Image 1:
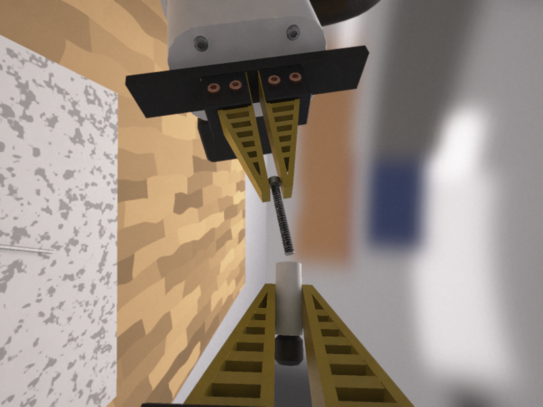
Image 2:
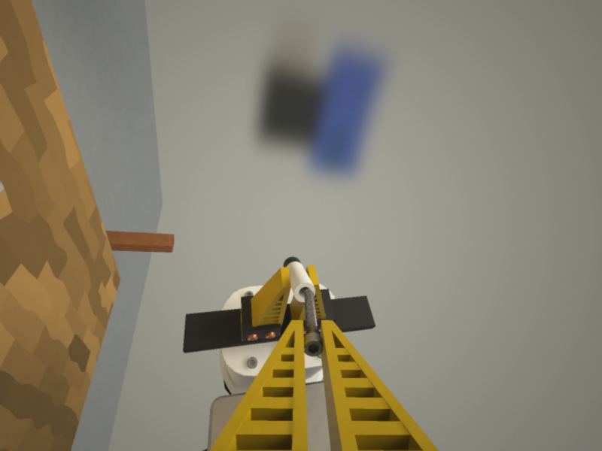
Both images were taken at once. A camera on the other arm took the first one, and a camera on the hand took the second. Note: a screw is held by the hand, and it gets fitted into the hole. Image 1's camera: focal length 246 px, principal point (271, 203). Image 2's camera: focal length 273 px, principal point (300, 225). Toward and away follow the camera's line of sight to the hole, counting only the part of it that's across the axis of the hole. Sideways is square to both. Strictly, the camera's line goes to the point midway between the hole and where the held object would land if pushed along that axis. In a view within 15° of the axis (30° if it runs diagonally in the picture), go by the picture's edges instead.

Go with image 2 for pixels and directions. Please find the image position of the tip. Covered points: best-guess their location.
(308, 292)
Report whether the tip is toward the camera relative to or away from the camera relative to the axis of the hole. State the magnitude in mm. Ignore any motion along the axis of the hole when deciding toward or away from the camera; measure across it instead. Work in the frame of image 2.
toward, 1 mm
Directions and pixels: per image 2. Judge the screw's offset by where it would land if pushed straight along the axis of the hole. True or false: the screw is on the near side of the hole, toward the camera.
True
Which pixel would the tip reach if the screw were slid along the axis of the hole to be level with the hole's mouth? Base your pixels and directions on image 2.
(306, 287)
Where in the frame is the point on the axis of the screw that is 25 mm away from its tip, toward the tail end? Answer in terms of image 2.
(313, 344)
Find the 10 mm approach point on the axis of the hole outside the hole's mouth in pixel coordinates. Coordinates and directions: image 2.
(312, 309)
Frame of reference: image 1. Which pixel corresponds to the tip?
(289, 254)
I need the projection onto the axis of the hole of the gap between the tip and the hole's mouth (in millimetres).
3 mm
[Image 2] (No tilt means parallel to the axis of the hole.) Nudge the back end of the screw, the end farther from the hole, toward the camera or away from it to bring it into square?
Away from it
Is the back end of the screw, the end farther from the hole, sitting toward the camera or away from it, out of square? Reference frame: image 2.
Toward the camera
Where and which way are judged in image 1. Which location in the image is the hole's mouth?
(288, 264)
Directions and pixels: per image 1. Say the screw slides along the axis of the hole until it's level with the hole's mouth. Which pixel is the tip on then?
(289, 265)
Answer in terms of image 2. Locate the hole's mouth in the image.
(304, 292)
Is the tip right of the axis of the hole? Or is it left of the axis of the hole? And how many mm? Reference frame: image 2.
right, 1 mm
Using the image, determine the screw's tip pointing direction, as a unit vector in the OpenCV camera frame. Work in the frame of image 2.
[-0.01, -0.24, 0.97]
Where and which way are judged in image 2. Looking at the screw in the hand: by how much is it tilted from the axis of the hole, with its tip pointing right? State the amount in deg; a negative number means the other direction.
10
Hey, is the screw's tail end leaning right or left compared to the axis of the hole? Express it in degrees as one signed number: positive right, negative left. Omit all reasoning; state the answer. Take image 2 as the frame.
-10
